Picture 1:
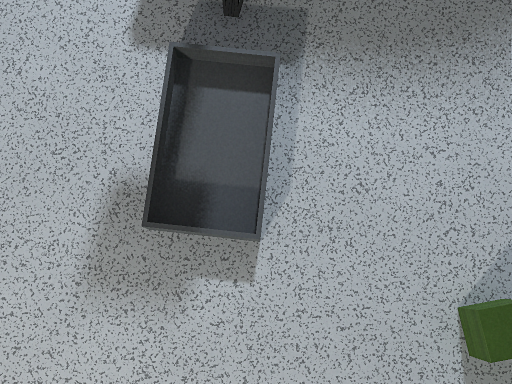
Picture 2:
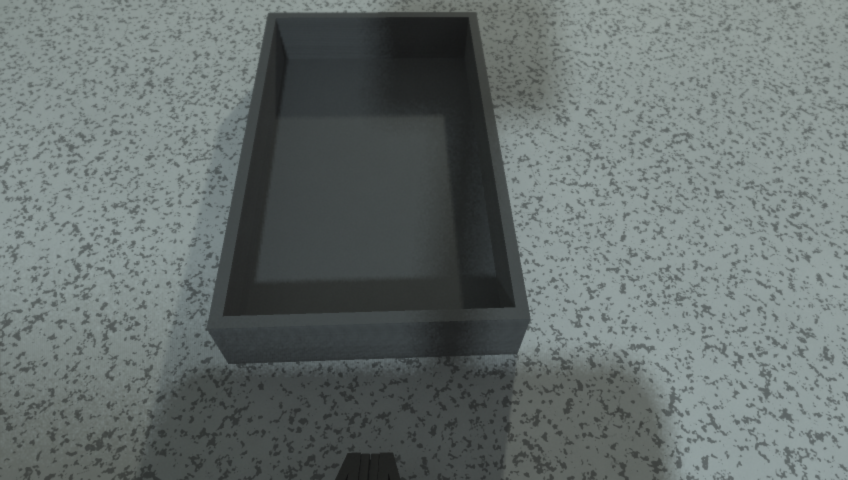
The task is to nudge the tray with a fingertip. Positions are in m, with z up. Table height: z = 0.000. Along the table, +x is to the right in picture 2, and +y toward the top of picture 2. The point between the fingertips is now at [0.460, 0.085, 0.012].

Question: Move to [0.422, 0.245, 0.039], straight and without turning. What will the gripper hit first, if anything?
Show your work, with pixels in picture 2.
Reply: Path of the gripper's tip: [370, 463] to [294, 30]
Height above the table: 0.012 m to 0.039 m
After 0.036 m, a finger hits the tray at [327, 330].
Answer: The tray

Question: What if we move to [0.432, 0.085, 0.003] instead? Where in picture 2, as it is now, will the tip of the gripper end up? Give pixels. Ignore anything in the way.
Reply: [274, 471]

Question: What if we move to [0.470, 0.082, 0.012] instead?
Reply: [406, 476]
